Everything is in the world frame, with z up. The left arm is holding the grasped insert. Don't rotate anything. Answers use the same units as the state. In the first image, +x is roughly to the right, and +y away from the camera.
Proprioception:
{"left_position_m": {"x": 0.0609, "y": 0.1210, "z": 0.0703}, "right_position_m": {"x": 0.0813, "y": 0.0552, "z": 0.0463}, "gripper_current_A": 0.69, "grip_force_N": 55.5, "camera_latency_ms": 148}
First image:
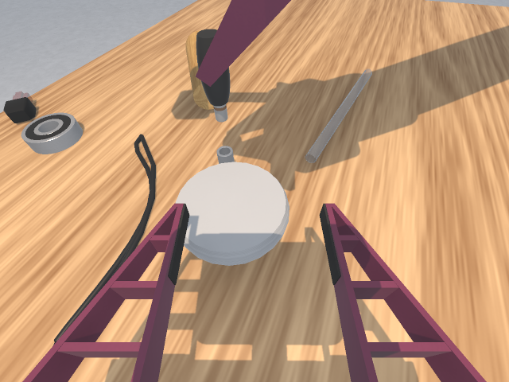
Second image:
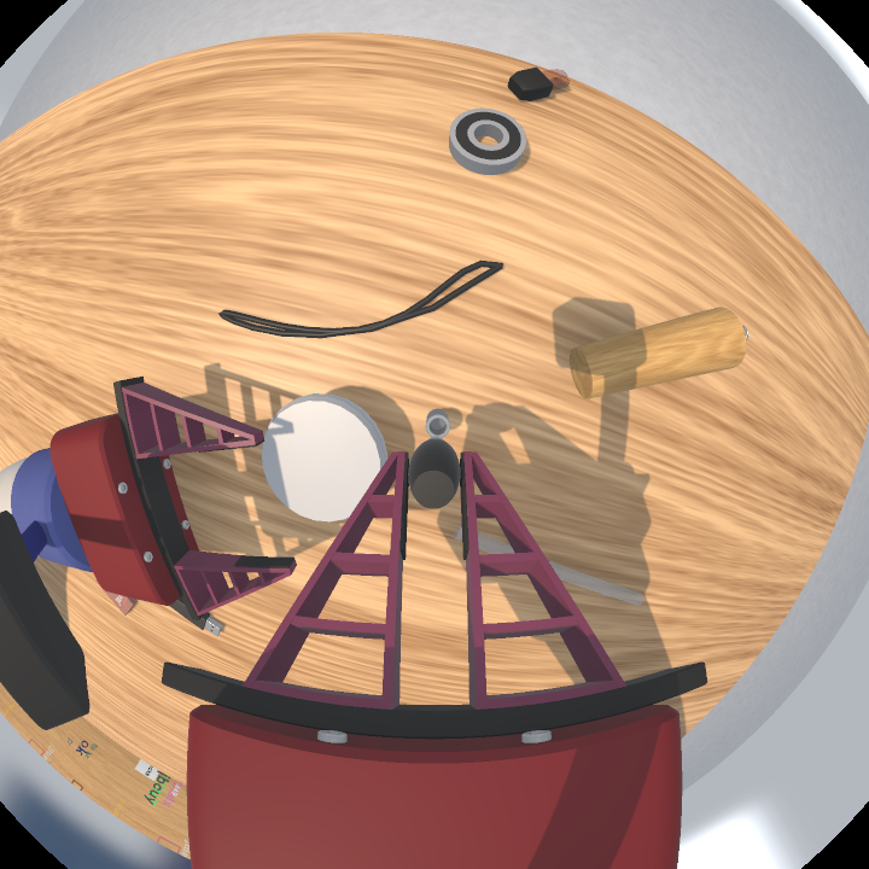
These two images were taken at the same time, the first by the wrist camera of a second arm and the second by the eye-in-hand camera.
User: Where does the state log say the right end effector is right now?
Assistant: {"x": 0.0813, "y": 0.0552, "z": 0.0463}
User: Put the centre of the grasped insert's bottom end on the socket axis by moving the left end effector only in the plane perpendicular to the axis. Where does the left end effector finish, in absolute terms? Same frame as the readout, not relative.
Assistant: {"x": 0.0594, "y": 0.1221, "z": 0.0703}
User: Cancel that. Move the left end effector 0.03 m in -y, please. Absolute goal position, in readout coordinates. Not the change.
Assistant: {"x": 0.0609, "y": 0.0910, "z": 0.0703}
